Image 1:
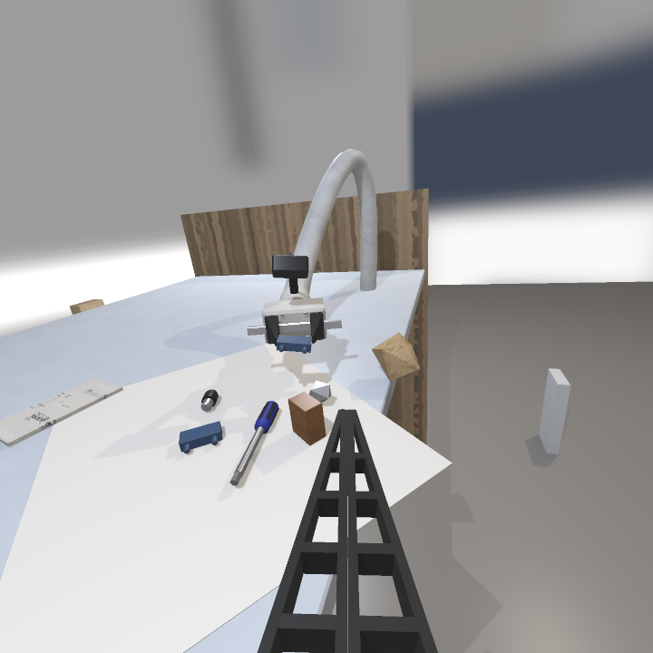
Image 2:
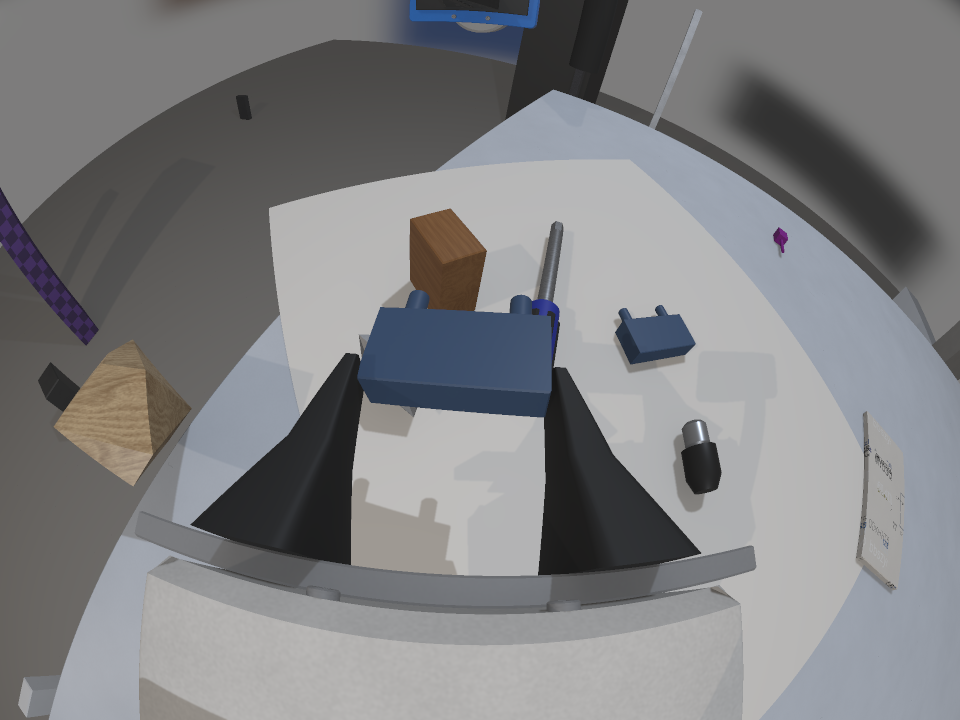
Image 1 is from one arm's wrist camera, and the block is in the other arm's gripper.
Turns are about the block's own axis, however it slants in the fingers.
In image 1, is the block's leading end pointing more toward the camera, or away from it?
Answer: Toward
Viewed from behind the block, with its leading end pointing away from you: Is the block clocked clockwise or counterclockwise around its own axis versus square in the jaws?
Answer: Counterclockwise
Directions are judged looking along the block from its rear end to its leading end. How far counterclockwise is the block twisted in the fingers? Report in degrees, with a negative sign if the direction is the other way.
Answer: 7
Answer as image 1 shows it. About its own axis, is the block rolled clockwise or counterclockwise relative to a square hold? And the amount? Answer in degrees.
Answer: Clockwise, 7°
